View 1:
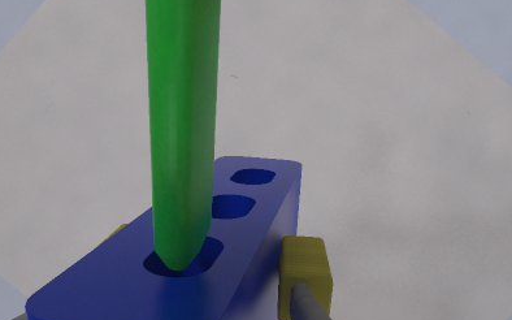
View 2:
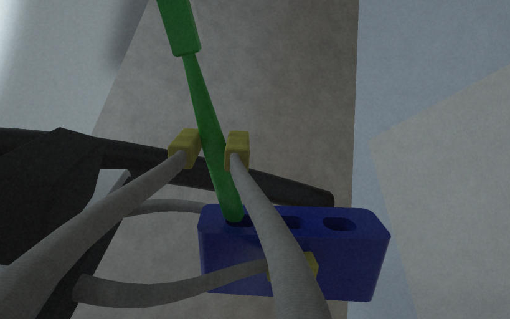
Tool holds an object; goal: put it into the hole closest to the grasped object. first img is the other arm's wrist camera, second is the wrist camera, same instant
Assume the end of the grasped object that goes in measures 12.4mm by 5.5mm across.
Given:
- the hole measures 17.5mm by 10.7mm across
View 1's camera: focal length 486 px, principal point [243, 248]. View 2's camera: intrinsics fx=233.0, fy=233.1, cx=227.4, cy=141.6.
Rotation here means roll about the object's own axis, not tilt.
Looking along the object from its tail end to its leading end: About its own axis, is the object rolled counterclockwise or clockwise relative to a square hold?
clockwise
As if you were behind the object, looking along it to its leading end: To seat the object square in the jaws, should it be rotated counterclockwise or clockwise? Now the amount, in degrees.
6° counterclockwise
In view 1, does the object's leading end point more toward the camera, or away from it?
away
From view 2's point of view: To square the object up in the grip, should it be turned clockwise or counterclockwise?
counterclockwise
